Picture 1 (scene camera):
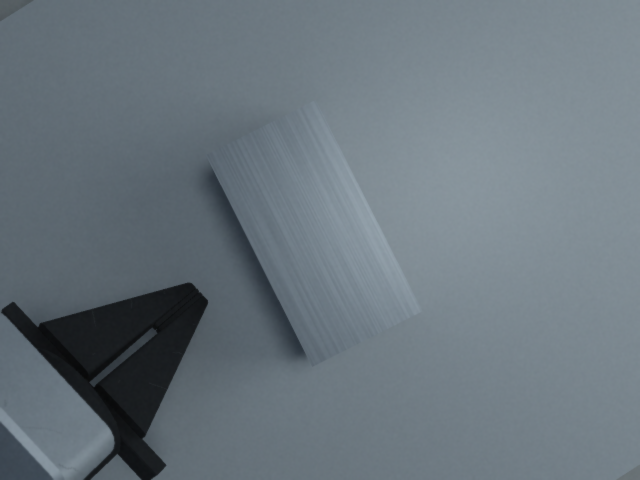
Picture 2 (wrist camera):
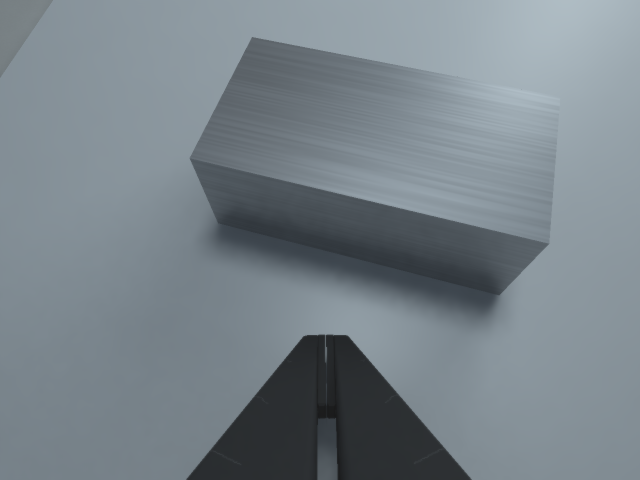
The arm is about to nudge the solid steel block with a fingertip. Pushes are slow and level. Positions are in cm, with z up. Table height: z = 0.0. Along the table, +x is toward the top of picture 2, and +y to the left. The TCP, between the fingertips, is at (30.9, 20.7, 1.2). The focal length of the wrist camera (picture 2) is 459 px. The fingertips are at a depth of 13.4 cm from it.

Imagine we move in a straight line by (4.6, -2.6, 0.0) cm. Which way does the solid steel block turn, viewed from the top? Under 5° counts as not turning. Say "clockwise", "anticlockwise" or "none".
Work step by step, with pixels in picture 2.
The push goes from (325, 340) to (403, 205).
In picture 2, it goes mostly up.
The center of mass is at (374, 165). Projected to the push's height, it's at (372, 177).
The push's line passes right of the center of mass.
Pushing up, right of the center of mass, turns it counterclockwise.
Answer: anticlockwise
